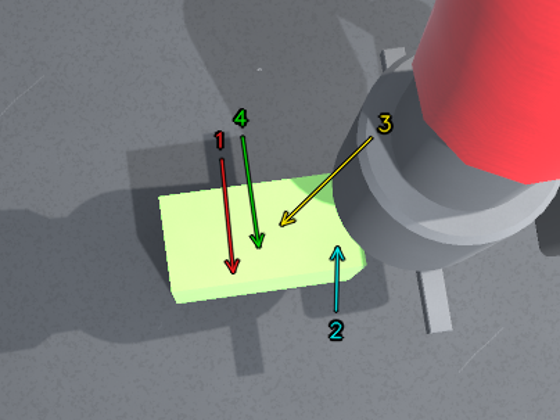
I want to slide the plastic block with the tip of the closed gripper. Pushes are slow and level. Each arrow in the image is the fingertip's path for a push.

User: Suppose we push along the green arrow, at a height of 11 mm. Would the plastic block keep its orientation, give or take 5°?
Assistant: Yes

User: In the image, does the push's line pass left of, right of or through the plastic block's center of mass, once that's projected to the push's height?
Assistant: Through it

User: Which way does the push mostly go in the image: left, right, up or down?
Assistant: down

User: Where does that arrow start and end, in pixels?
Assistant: From (242, 137) to (258, 246)
